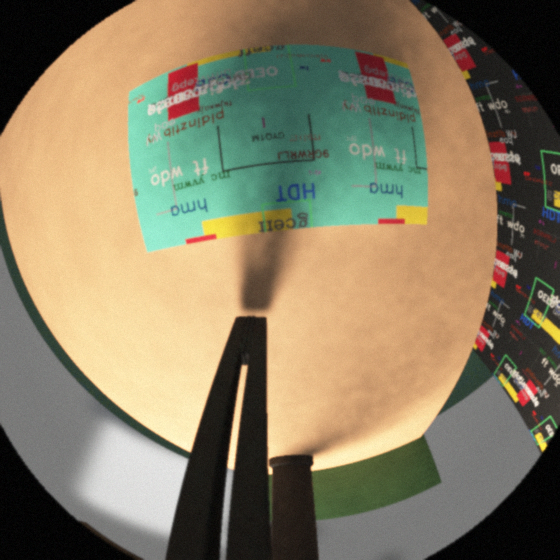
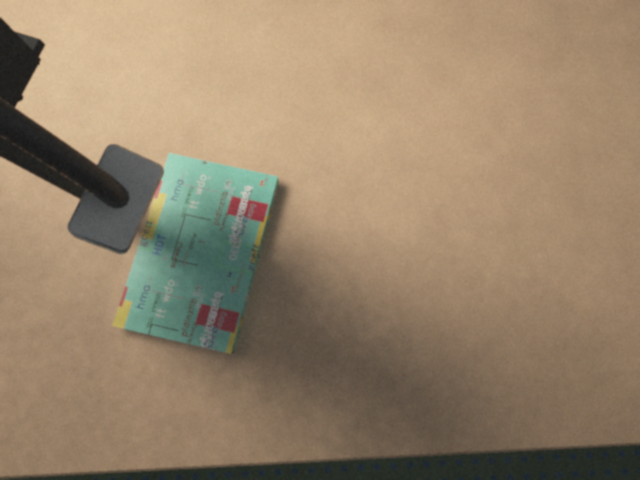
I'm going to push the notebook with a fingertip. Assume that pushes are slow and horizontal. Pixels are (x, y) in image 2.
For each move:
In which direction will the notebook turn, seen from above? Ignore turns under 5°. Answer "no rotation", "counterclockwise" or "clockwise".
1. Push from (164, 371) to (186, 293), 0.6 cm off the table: no rotation
